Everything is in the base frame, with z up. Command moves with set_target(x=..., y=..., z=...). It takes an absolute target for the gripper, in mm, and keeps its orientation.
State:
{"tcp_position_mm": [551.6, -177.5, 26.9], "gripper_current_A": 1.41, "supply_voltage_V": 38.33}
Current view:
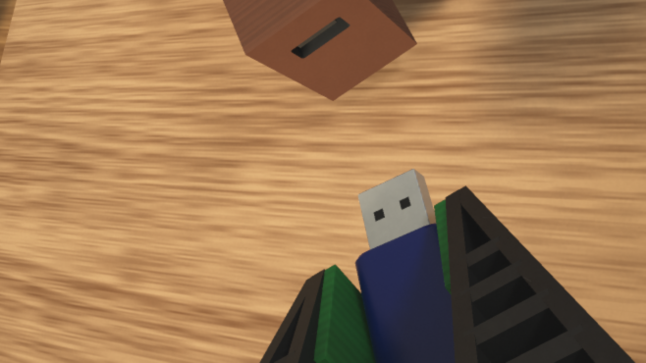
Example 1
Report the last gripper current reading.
1.41 A
